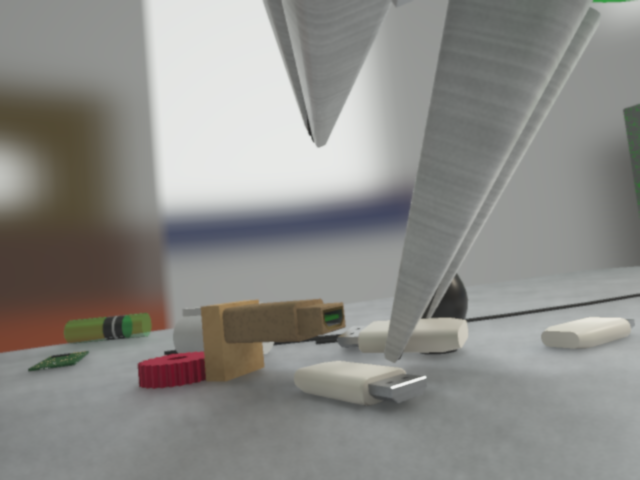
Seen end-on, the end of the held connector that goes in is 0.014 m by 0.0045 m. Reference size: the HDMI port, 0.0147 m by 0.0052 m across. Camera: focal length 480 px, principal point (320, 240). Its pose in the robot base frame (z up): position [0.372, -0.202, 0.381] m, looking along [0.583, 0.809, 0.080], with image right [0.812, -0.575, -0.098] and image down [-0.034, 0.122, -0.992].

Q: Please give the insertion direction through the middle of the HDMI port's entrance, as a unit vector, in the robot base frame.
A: [-0.44, 0.90, 0.00]

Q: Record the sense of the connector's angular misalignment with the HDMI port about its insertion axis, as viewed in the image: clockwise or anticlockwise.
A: anticlockwise

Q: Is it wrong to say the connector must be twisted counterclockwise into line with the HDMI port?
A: Yes

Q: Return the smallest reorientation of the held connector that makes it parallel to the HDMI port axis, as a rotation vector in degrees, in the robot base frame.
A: [0, 0, 0]

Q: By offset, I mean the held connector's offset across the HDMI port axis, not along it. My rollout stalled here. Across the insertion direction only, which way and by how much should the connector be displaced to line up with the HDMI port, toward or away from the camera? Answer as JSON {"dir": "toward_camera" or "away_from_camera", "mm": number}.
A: {"dir": "toward_camera", "mm": 4}
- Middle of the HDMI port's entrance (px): (333, 317)
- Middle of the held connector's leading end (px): (345, 337)
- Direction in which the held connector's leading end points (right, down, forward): [-0.88, 0.12, 0.47]
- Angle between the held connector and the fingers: 60.9°
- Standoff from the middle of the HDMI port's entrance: 3 mm
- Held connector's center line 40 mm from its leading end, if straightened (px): (453, 334)
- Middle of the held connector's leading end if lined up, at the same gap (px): (339, 317)
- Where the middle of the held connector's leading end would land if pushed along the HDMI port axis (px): (339, 337)
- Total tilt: 0.0°
